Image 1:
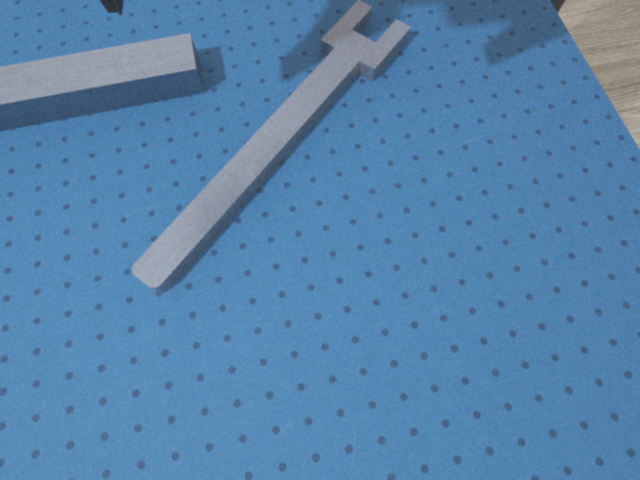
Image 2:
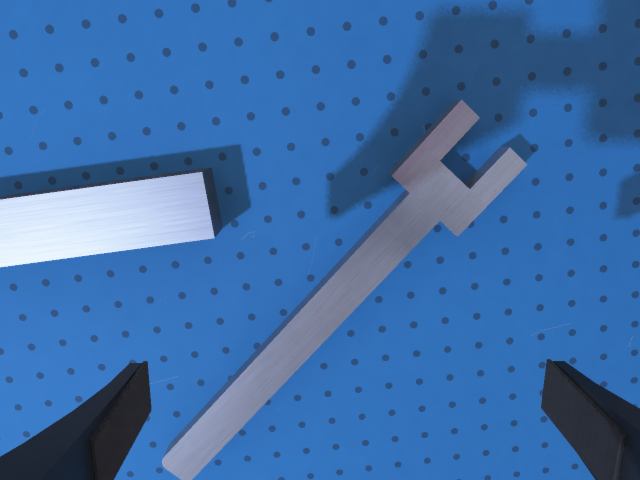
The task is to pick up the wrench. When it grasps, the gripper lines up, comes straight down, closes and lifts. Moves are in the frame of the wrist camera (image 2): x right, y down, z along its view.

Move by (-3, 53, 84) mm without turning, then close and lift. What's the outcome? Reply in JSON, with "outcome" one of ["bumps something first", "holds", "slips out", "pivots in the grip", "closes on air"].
{"outcome": "bumps something first"}
